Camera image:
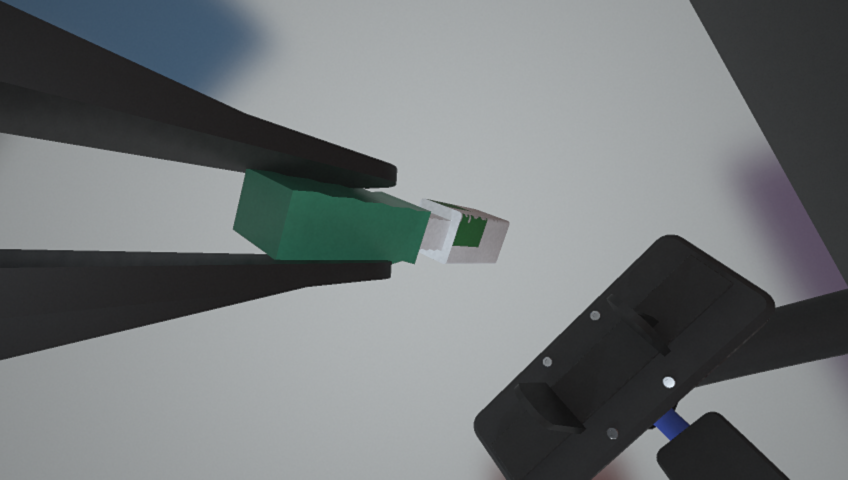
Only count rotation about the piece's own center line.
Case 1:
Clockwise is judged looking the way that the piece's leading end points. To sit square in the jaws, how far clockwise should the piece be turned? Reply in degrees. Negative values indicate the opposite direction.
-17
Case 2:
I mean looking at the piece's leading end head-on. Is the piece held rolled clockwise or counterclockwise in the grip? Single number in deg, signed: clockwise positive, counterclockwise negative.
-17
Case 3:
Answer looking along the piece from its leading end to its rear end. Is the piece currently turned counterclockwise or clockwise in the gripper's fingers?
counterclockwise
